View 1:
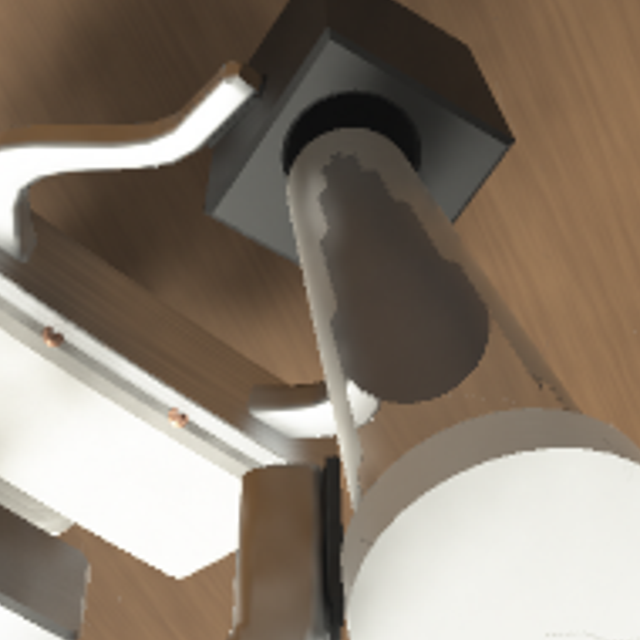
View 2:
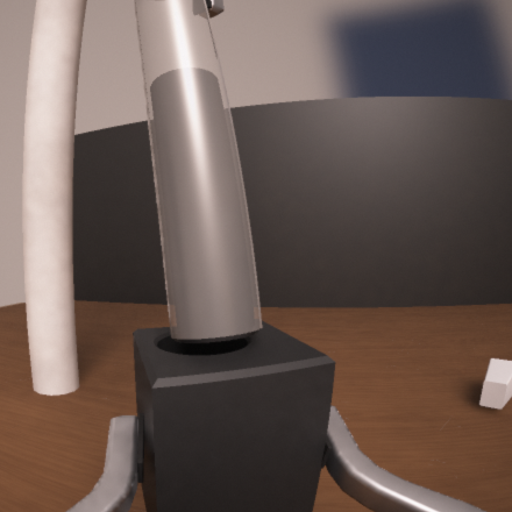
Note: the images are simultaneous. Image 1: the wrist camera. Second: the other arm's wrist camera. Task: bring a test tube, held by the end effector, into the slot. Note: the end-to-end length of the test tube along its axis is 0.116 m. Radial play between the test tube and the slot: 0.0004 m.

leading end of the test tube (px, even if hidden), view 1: (349, 187)
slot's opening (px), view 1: (351, 155)
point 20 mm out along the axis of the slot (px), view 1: (358, 208)
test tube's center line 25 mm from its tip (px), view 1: (368, 231)
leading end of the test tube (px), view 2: (217, 336)
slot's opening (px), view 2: (202, 339)
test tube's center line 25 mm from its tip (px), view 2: (205, 230)
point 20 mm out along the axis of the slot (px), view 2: (200, 258)
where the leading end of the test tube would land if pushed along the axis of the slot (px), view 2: (217, 344)
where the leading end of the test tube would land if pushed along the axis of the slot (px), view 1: (349, 183)
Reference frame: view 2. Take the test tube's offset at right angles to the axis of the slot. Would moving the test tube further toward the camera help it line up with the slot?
No
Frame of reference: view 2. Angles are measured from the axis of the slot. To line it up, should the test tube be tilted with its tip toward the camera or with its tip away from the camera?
Tilt it 9° with its tip away from the camera.
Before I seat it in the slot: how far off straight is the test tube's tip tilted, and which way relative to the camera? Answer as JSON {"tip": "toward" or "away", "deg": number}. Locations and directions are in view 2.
{"tip": "toward", "deg": 9}
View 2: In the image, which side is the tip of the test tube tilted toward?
Right
